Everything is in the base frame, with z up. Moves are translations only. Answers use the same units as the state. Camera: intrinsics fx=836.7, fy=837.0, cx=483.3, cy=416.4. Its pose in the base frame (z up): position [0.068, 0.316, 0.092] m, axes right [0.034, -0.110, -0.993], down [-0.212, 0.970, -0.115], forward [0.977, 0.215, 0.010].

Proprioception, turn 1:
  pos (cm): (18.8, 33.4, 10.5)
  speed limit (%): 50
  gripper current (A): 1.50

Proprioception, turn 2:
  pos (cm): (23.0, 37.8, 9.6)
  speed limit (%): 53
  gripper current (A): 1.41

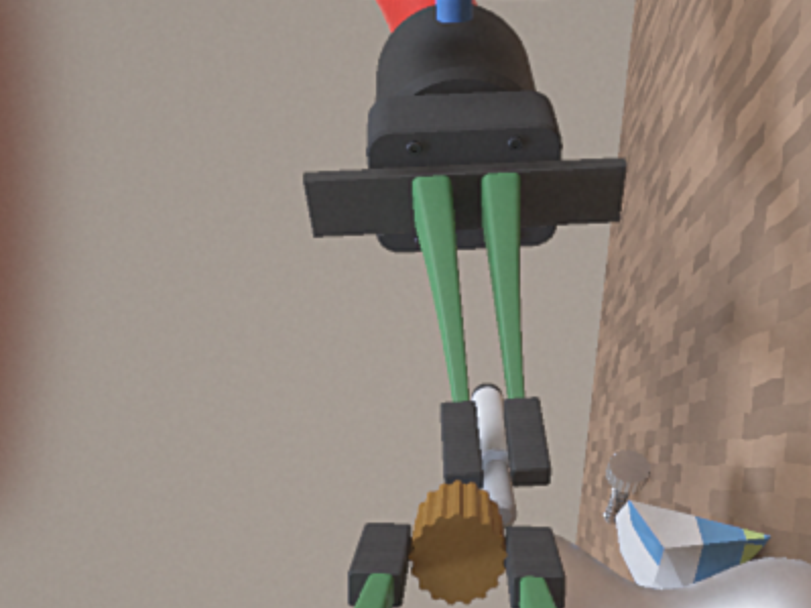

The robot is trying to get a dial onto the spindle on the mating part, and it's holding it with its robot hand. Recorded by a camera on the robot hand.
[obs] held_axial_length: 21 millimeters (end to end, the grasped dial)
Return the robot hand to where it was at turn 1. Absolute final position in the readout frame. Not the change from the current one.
(18.8, 33.4, 10.5)

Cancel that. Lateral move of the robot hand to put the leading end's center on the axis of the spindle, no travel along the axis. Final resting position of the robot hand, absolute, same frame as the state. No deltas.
(23.1, 37.7, 8.7)

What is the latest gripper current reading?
1.41 A
